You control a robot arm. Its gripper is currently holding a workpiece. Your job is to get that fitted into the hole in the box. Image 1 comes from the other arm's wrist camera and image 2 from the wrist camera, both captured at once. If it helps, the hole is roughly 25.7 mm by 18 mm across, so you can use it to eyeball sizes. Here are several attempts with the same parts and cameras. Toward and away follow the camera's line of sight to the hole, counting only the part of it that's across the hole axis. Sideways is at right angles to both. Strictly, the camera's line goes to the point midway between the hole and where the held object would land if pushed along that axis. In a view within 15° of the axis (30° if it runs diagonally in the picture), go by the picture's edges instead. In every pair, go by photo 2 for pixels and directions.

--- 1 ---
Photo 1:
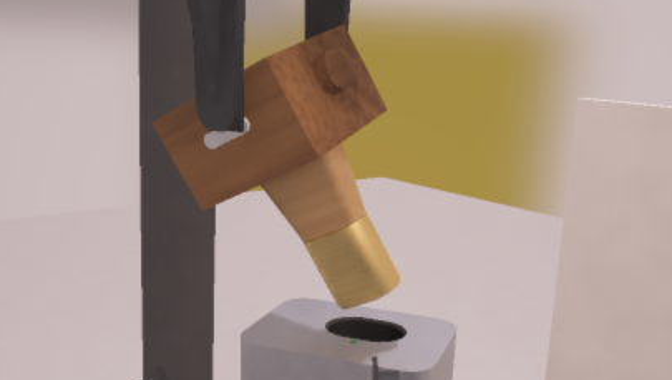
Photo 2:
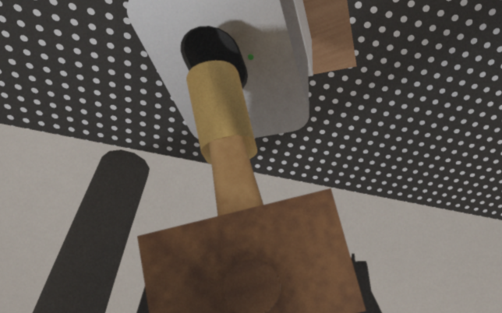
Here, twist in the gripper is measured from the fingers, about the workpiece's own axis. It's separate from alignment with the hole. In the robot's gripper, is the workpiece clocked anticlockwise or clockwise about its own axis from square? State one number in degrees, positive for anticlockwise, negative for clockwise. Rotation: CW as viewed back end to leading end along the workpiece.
-3
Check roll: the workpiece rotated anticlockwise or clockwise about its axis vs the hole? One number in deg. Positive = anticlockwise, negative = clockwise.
-10
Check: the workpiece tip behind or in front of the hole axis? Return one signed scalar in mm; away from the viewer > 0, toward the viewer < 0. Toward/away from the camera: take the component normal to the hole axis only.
-2.4

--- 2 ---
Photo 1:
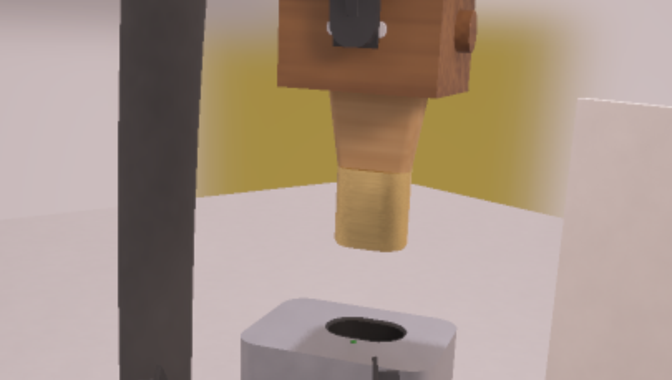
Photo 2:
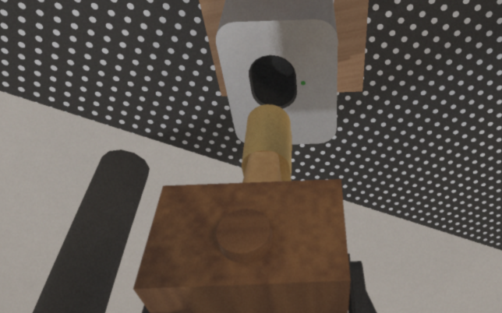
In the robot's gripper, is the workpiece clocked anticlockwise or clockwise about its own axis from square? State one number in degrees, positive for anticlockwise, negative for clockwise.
0
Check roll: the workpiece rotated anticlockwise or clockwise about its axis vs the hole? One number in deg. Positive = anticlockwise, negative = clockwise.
0
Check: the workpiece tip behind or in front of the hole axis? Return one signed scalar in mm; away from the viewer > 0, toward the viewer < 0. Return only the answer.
0.0

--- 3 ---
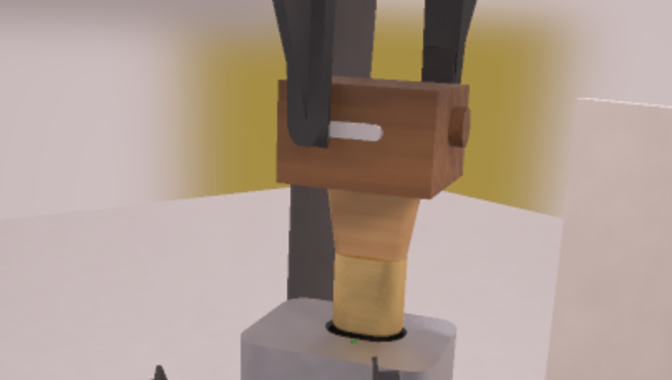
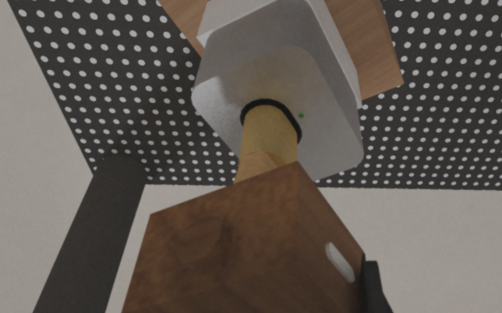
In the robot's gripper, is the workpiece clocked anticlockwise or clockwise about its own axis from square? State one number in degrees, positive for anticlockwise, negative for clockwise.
24
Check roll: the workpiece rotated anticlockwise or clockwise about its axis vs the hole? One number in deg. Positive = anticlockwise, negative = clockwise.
0
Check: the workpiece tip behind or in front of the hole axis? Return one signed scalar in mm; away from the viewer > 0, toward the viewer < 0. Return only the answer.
-0.6

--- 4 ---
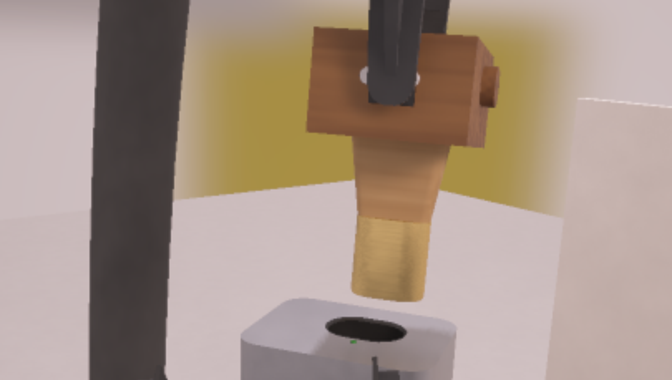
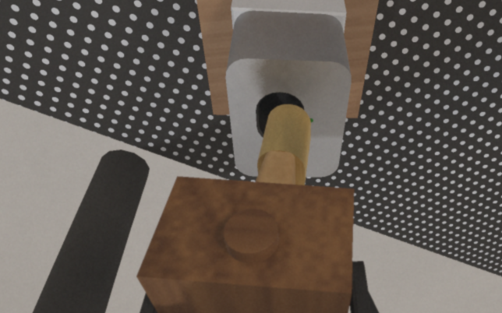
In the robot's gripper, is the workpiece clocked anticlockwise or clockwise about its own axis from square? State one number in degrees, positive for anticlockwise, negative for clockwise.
-3
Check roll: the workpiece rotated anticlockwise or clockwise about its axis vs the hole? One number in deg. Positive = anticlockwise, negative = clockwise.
3
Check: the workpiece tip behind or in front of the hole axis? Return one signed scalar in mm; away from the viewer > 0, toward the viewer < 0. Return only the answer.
-7.6

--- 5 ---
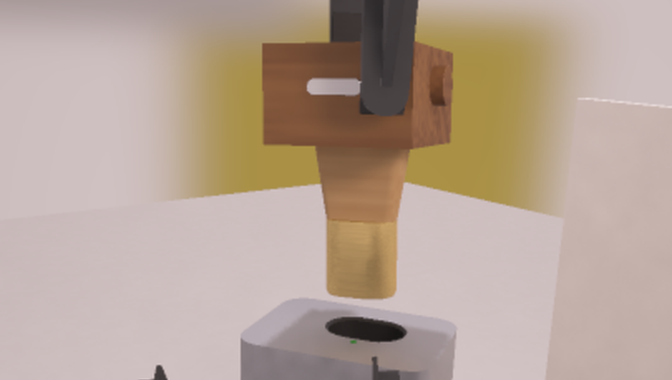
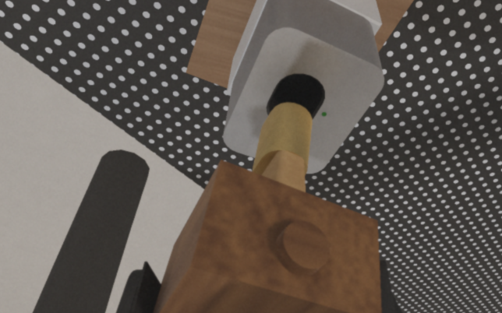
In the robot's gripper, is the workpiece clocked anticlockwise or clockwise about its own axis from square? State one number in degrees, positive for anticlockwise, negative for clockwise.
-30
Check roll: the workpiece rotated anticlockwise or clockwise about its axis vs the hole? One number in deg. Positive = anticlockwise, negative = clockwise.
-2
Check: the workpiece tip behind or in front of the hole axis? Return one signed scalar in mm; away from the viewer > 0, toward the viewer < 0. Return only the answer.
1.9

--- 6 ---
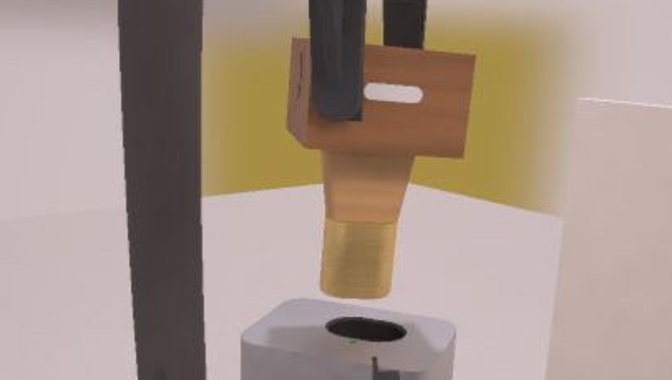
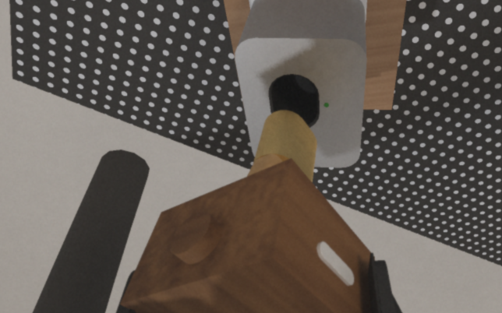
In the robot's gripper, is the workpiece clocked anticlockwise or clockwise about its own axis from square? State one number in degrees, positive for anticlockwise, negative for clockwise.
30
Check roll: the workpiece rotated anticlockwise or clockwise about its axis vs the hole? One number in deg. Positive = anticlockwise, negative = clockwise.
30
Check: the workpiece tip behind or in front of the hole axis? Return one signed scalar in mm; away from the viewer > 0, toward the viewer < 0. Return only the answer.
4.6
